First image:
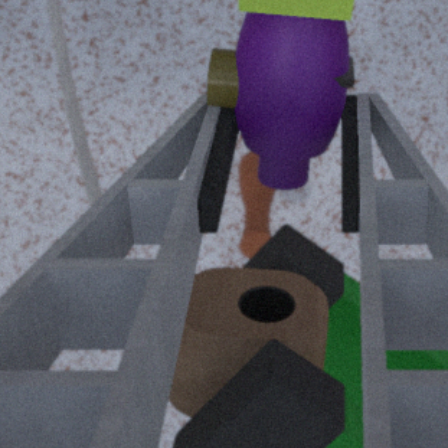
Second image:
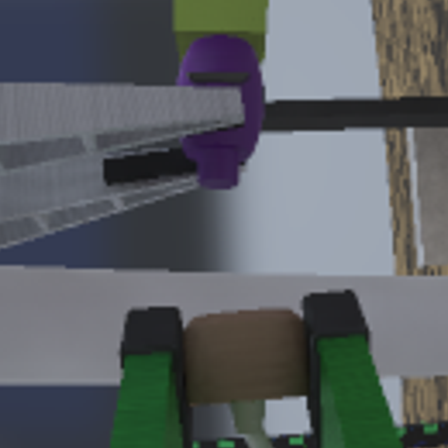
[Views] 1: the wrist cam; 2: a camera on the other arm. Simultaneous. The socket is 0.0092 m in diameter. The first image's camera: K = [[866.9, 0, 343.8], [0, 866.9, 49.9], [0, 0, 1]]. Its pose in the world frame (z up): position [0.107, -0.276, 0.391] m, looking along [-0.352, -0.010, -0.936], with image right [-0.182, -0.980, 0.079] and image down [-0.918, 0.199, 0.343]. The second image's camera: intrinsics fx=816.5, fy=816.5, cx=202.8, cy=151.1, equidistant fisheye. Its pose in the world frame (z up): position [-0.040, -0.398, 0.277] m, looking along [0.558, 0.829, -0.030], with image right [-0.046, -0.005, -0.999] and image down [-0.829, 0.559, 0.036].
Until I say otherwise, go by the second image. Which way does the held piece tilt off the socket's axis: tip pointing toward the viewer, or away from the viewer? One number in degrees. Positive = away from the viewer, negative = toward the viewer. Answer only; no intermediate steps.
0
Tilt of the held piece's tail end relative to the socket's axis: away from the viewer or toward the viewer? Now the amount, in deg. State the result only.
0 deg
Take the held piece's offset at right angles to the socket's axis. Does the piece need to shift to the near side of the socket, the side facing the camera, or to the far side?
far
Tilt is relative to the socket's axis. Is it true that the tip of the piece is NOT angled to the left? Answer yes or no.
no
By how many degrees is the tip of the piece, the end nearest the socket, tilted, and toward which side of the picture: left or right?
6° to the left
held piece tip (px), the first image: (282, 179)
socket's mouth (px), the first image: (267, 303)
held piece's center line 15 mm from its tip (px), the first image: (290, 89)
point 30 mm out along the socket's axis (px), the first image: (278, 147)
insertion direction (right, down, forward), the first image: [-0.09, 0.93, 0.37]
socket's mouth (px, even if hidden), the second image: (240, 316)
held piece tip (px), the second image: (218, 184)
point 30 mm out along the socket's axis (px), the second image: (227, 163)
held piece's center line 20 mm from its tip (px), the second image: (220, 87)
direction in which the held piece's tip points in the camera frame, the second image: [-0.03, 0.95, -0.30]
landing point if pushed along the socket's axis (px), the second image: (229, 316)
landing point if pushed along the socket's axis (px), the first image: (272, 312)
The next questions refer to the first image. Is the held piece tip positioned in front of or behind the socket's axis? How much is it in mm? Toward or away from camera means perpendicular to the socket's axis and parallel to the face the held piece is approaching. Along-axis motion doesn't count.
2.1 mm in front
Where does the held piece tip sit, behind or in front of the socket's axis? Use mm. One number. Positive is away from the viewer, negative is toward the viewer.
-2.1
